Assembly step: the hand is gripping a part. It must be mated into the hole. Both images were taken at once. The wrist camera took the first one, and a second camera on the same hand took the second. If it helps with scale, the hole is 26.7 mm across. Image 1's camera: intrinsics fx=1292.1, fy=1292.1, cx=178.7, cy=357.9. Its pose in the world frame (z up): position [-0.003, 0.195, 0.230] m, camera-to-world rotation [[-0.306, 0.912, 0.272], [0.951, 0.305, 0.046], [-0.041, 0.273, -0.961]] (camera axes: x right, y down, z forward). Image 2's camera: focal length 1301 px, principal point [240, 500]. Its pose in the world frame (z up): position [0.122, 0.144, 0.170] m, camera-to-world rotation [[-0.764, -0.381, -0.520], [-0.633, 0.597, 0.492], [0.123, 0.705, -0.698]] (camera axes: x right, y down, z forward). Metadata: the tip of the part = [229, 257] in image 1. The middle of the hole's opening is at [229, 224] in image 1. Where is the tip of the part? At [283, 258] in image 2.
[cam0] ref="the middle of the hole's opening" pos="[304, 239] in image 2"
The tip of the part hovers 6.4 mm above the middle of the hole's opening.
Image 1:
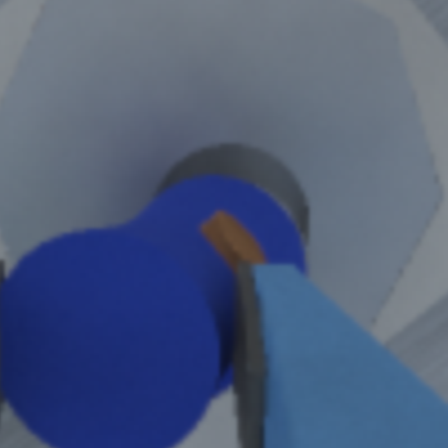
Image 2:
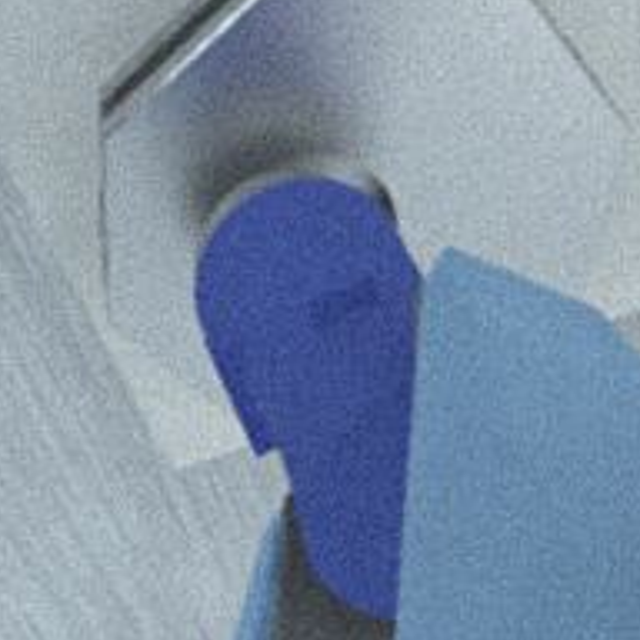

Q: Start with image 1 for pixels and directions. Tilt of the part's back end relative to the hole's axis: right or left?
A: Left

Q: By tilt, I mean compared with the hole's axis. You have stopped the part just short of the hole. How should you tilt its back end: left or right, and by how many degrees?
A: Right, 14°

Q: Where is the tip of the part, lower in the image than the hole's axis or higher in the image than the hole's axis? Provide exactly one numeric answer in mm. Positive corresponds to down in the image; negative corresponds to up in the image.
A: 4.3

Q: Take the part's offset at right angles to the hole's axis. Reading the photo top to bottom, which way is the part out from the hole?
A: Toward the bottom

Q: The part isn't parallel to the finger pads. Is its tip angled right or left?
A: Right
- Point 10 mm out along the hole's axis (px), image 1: [229, 235]
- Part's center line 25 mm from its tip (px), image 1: [188, 287]
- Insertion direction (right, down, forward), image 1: [0.04, -0.27, 0.96]
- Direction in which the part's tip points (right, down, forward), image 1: [0.28, -0.25, 0.93]
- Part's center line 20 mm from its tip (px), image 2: [324, 318]
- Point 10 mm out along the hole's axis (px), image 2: [316, 280]
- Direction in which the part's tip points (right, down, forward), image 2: [-0.22, -0.53, 0.82]
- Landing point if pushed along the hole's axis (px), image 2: [277, 232]
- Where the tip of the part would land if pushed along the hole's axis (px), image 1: [229, 249]
